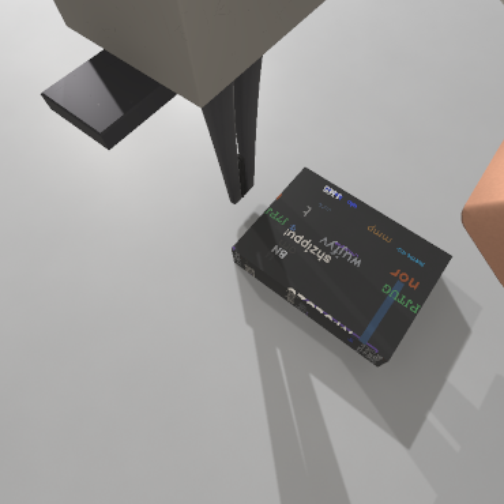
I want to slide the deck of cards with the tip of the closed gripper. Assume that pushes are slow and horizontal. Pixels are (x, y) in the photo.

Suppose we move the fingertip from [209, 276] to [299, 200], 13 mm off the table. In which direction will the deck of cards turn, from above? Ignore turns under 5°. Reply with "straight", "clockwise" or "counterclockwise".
clockwise
